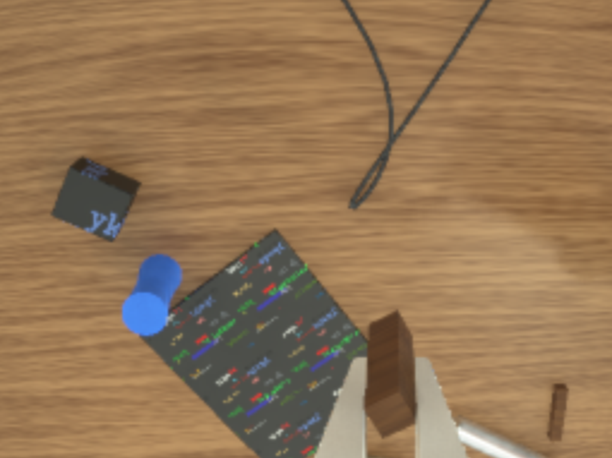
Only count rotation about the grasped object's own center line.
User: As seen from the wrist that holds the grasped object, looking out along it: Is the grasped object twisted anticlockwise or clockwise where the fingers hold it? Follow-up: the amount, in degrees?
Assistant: 28 deg anticlockwise

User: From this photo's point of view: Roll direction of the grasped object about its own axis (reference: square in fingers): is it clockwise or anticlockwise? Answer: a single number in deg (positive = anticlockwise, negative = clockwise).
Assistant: 28
